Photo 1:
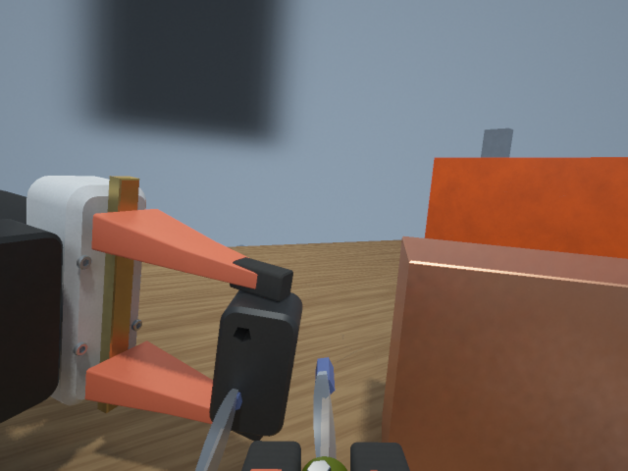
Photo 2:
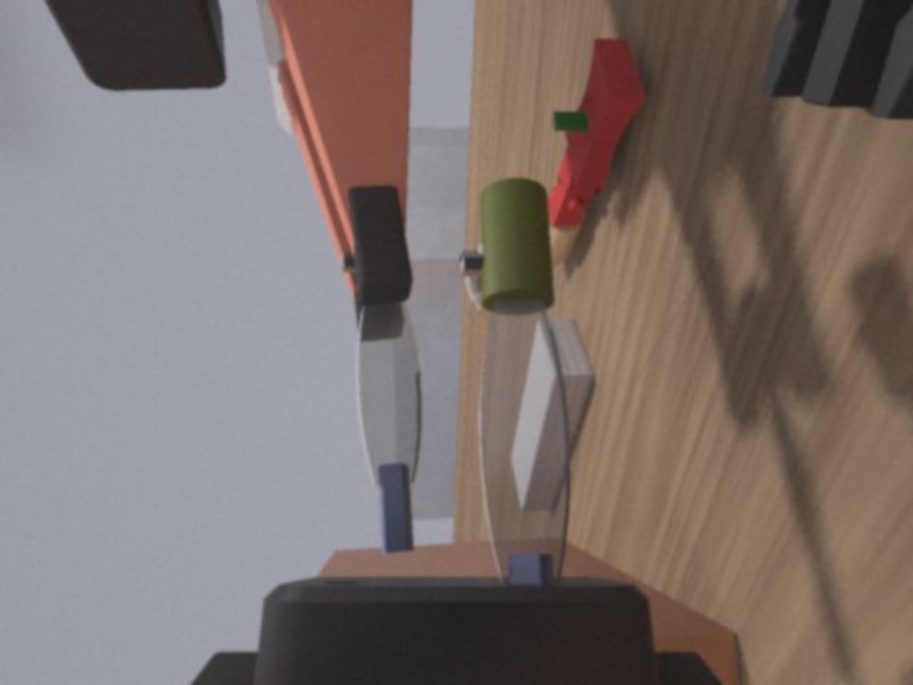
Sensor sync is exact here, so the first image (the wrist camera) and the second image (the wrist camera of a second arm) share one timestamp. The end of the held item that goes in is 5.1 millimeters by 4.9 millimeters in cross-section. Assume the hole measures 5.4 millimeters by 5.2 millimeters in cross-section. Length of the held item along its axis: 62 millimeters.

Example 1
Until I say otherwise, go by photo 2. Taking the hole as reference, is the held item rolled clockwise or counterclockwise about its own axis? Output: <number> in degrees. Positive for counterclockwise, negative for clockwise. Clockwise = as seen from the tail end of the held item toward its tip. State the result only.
17
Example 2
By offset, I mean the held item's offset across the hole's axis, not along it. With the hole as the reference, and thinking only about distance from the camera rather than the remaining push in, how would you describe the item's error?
Further from the camera than the target
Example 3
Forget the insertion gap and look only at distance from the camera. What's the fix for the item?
Move it toward the camera.
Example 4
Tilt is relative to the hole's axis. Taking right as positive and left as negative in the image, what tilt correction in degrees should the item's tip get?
-5°
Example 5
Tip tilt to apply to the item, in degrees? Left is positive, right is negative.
+5°
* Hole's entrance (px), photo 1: [242, 335]
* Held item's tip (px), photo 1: [324, 364]
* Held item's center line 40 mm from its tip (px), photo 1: [325, 462]
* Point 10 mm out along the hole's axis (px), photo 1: [234, 352]
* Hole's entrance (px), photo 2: [345, 582]
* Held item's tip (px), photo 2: [397, 552]
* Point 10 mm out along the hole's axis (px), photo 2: [351, 491]
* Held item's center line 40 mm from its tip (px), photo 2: [385, 318]
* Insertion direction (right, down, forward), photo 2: [0.00, 0.94, -0.35]
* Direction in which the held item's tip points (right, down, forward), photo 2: [0.09, 0.93, -0.35]
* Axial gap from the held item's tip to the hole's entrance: 0.30 cm
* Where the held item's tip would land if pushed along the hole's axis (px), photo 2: [396, 573]
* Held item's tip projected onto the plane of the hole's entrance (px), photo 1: [324, 359]
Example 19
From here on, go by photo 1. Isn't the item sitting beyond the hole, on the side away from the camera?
Yes
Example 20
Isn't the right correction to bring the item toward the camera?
Yes
